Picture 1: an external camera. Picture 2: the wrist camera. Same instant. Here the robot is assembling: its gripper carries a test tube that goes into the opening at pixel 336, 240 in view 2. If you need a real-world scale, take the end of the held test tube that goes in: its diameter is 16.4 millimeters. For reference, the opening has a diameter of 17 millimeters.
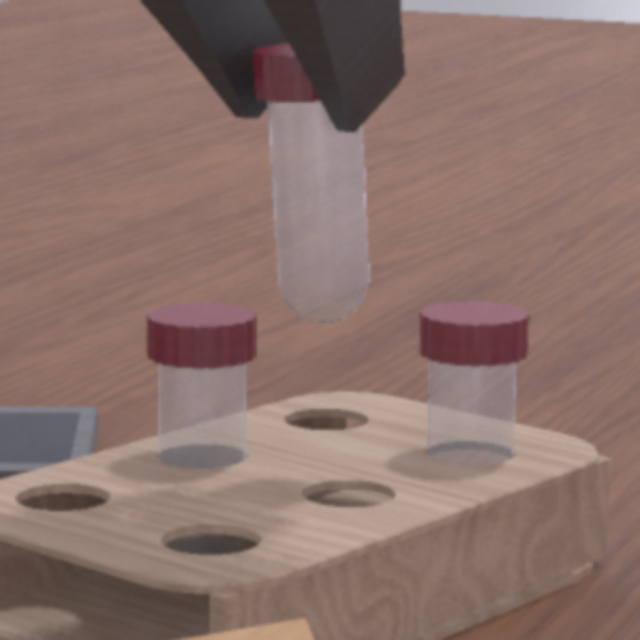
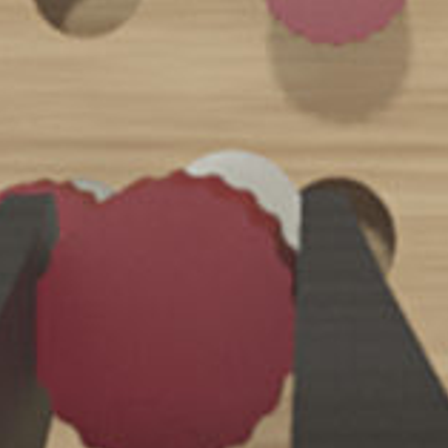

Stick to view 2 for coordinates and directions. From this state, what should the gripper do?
Swing the test tube's rear end 2° to the right and 3° toward the top of the picture, pivoting on its tip. Shift the test tube 11.3 mm to the right and 6.4 mm toward the bottom of the picture. Then slide it straight in.
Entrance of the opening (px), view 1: (348, 493)
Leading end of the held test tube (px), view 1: (325, 321)
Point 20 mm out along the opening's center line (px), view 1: (350, 385)
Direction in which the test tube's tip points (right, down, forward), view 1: [0.05, 0.94, 0.33]
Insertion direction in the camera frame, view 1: [-0.01, 0.95, 0.32]
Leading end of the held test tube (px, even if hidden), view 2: (240, 216)
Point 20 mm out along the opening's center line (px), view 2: (337, 263)
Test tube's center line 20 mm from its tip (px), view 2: (216, 250)
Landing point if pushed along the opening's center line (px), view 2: (255, 191)
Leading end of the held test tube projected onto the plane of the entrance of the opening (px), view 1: (324, 474)
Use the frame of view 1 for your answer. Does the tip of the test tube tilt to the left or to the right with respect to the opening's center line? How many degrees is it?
3° right
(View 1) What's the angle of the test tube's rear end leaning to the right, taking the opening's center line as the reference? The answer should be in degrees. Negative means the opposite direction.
-3
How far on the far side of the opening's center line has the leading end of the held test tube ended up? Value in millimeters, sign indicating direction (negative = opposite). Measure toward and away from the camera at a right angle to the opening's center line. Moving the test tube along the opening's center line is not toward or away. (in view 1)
12.2
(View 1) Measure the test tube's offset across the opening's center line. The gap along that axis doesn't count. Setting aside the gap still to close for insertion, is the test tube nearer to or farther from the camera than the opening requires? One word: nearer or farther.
farther
